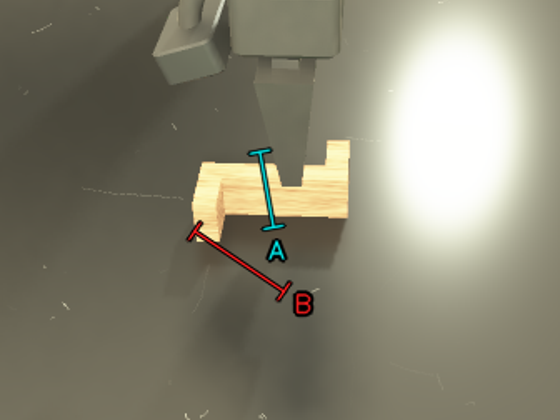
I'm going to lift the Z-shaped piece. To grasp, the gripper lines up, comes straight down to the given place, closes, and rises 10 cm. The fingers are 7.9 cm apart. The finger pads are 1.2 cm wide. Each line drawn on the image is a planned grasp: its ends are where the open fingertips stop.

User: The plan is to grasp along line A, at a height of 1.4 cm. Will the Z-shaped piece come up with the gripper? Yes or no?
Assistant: Yes
